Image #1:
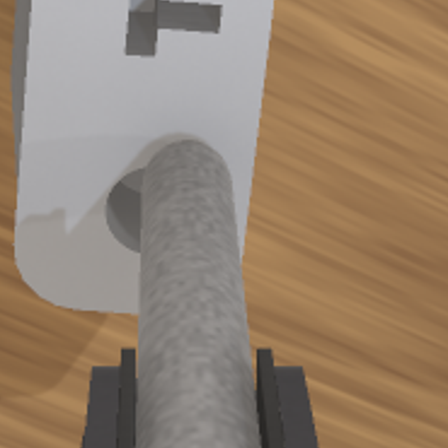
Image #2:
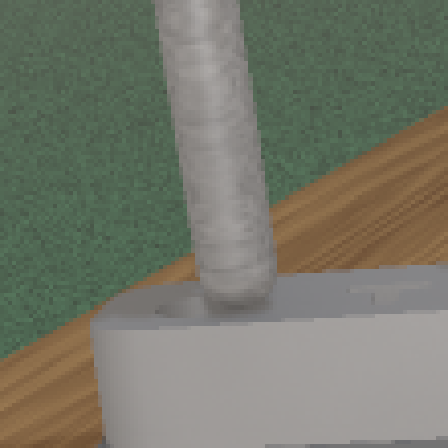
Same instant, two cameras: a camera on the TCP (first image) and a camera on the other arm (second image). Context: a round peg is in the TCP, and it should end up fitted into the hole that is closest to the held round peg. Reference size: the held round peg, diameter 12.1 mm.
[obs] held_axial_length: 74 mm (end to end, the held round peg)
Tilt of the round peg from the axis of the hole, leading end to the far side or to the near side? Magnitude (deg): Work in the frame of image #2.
Near side, 1°
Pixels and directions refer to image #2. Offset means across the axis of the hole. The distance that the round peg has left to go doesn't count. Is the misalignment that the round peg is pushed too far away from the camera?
No
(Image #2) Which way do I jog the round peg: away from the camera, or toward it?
away
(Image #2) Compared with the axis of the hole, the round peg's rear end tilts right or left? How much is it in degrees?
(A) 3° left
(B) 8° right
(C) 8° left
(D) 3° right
A
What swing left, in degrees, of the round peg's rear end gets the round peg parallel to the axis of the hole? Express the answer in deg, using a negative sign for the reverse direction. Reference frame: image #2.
-3
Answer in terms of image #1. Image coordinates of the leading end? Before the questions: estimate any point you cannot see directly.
(186, 163)
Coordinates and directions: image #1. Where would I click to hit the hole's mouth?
(154, 211)
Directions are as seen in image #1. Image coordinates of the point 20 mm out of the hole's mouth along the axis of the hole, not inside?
(156, 292)
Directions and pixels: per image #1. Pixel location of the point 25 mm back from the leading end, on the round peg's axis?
(190, 269)
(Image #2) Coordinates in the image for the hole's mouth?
(198, 306)
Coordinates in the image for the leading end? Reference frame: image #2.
(243, 307)
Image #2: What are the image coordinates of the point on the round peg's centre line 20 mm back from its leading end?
(223, 176)
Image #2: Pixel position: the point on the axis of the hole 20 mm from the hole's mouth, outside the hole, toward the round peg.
(182, 177)
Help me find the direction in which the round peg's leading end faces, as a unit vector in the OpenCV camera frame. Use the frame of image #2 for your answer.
[0.16, 0.94, 0.30]
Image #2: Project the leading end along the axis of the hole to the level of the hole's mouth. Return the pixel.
(243, 308)
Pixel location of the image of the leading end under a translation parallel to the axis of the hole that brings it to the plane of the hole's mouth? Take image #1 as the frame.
(186, 162)
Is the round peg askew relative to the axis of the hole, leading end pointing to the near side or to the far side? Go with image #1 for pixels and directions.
Near side
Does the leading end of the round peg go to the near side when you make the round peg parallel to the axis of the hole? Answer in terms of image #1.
No
